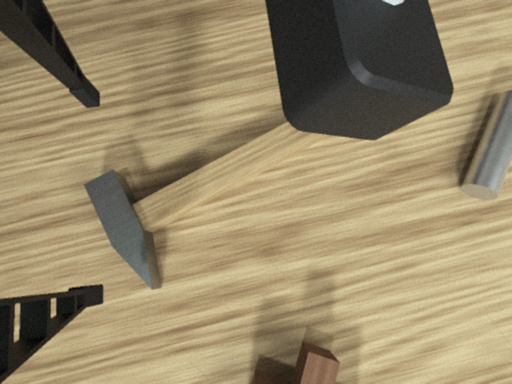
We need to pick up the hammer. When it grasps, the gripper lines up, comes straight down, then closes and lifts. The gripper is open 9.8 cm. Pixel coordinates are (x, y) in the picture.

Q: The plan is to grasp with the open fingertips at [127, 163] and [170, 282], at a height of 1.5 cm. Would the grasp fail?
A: No
